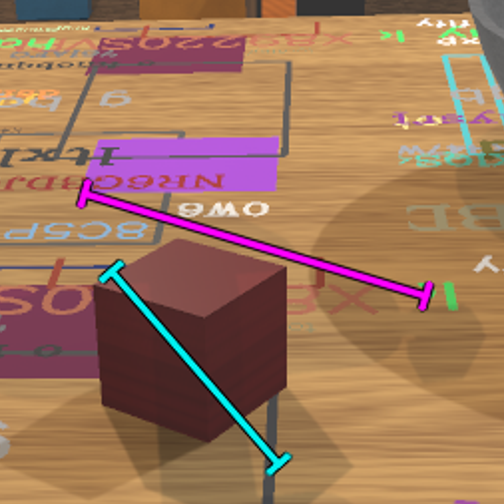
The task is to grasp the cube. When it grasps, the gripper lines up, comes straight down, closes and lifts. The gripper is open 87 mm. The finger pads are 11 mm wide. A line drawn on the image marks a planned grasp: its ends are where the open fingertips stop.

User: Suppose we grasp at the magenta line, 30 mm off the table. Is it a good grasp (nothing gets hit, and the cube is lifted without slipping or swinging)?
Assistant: No.
